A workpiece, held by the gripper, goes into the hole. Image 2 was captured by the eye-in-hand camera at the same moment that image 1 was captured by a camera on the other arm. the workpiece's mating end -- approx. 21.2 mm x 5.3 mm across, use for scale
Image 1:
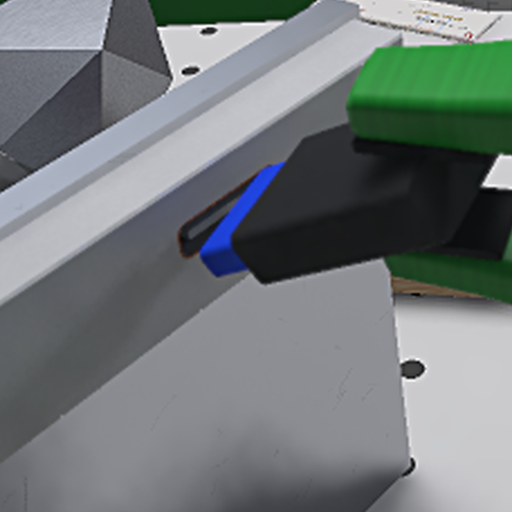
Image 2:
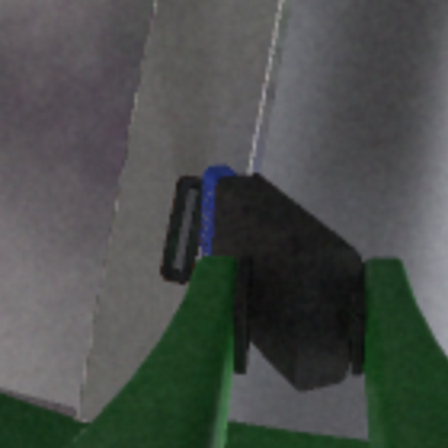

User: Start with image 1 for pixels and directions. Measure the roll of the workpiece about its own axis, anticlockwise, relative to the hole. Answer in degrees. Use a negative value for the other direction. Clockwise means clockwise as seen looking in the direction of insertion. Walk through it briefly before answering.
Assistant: Across its tip, its midline runs from (231, 208) to (252, 234)
Matched to the hole, that would run from (233, 206) to (250, 235)
So it's rolled about 10° anticlockwise
So: 10

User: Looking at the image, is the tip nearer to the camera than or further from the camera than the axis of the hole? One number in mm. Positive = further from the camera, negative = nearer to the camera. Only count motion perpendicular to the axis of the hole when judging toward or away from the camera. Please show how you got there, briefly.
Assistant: Tip at (241, 221), hole at (230, 210)
Gap along the axis ≈ 9.8 mm
Pushed straight in, it lands at (198, 201)
Its miss has a component of 32.9 px nearer to the camera
Scale that way ≈ 4.17 px/mm
Offset = 32.9 / 4.17 = 7.9 mm
So: -7.9

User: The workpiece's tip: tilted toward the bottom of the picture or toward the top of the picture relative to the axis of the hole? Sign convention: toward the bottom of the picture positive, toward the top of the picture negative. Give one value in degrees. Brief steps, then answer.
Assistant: Tip at (241, 221)
30 mm back along its center line: (386, 179)
If it were straight, that would be at (395, 291)
The difference has a component of 97.0 px toward the top of the picture
At about 7.4 px/mm, that's 97.0 / 7.4 = 13.1 mm
Its rear end leans asin(13.1 / 30) = 26° that way, so its tip points toward the bottom of the picture
So: 26

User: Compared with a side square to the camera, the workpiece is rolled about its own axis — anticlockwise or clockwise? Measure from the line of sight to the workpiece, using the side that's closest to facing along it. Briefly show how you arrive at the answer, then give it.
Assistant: Across its tip, its midline runs from (231, 208) to (252, 234)
Square to the camera, that would run from (237, 204) to (246, 238)
So it's rolled about 29° anticlockwise
So: anticlockwise

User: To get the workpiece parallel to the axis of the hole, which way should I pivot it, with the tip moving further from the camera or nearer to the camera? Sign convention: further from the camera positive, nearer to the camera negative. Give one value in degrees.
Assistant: -16
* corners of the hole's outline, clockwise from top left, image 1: (177, 230), (273, 163), (278, 192), (184, 260)
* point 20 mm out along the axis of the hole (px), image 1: (321, 252)
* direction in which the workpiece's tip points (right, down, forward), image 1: [-0.70, 0.20, 0.69]
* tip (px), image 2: (214, 216)
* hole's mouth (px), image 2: (184, 230)
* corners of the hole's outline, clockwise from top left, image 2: (179, 175), (209, 181), (190, 284), (160, 278)
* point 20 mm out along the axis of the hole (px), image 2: (174, 249)
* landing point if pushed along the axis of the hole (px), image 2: (217, 208)

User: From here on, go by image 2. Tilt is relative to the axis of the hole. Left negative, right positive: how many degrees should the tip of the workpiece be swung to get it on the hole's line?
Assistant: 26°

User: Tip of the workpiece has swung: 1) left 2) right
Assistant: 1
